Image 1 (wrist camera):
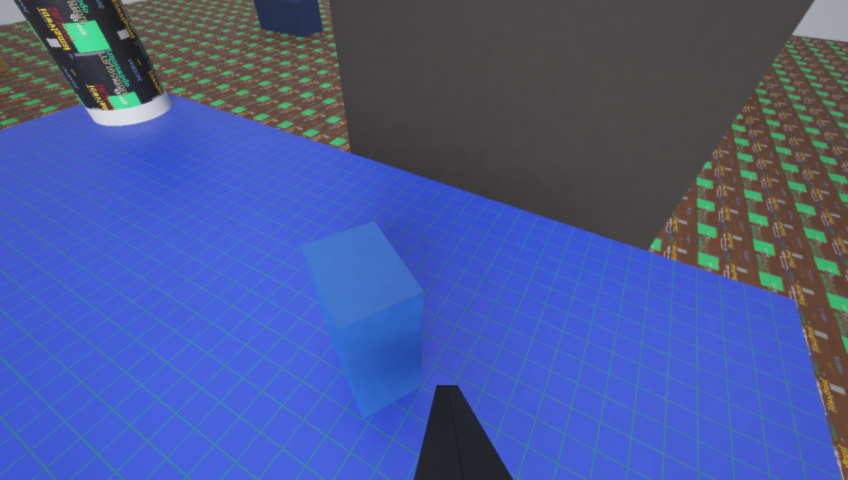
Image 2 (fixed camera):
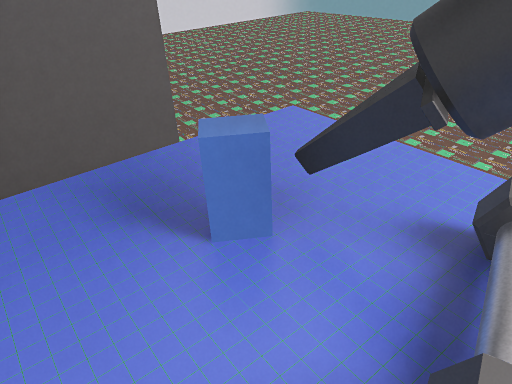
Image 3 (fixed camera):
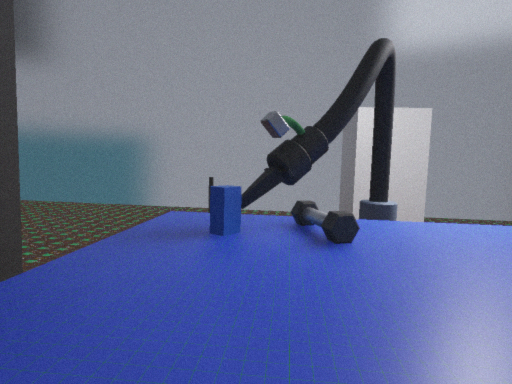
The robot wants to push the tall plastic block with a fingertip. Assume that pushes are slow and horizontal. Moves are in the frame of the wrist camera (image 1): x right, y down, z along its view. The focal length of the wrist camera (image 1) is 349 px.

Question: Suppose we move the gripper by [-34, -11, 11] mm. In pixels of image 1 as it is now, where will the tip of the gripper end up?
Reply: [354, 362]

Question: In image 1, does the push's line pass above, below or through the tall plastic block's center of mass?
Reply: Below it

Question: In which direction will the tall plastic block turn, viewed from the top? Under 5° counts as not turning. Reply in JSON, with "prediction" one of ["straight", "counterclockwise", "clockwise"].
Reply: {"prediction": "clockwise"}

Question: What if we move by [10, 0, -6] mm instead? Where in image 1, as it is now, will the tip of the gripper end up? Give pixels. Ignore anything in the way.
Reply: [477, 416]

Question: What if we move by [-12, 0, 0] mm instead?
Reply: [412, 406]
